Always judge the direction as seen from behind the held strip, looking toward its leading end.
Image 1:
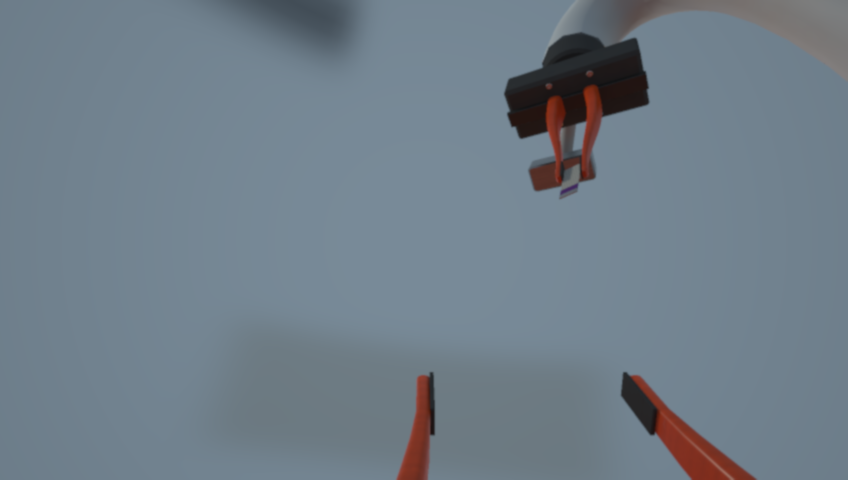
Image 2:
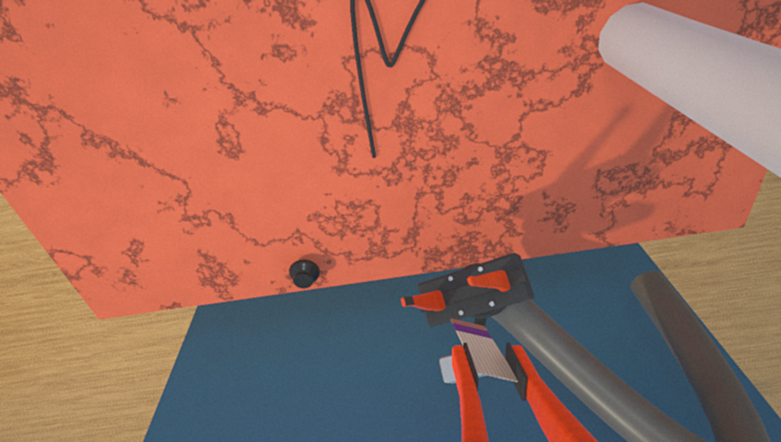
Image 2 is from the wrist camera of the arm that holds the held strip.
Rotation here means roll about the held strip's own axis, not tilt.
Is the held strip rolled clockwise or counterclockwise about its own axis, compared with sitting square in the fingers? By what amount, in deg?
clockwise, 15°

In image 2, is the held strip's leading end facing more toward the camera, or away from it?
away
